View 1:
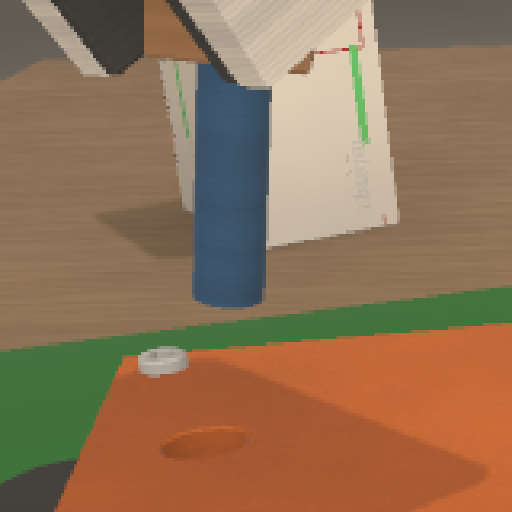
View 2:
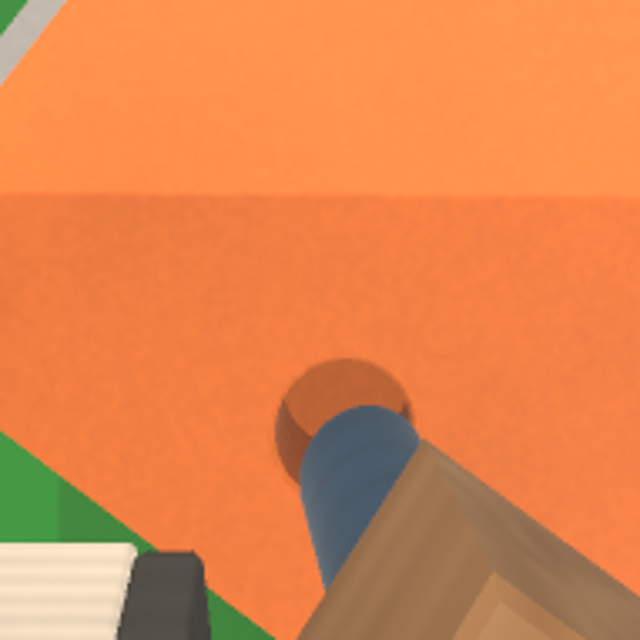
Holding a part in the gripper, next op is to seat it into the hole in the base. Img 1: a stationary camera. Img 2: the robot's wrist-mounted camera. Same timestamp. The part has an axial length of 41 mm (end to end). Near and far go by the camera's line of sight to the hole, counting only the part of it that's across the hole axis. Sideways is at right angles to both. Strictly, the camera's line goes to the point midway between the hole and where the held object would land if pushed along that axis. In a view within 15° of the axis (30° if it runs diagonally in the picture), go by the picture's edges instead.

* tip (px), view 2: x=363, y=475

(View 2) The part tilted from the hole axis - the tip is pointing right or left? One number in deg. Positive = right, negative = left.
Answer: -9
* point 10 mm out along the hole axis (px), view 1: x=191, y=359

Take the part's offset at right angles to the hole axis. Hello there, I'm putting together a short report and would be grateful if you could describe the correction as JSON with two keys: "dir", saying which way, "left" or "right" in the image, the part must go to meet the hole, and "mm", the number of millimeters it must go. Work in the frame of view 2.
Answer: {"dir": "left", "mm": 1}
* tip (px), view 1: x=228, y=296
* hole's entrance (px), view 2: x=343, y=431
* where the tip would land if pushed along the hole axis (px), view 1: x=251, y=433
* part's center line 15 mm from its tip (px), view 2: x=407, y=589
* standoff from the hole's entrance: 16 mm
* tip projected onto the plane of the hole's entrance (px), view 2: x=367, y=359

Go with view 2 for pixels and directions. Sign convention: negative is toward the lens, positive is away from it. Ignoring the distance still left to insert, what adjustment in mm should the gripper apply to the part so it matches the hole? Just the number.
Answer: 5
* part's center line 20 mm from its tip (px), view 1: x=233, y=120
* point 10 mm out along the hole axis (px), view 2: x=338, y=506

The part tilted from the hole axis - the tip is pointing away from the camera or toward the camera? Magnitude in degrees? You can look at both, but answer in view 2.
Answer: away, 6°

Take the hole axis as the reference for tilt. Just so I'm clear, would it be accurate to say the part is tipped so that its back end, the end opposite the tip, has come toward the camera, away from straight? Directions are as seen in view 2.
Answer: Yes
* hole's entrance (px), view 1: x=205, y=442
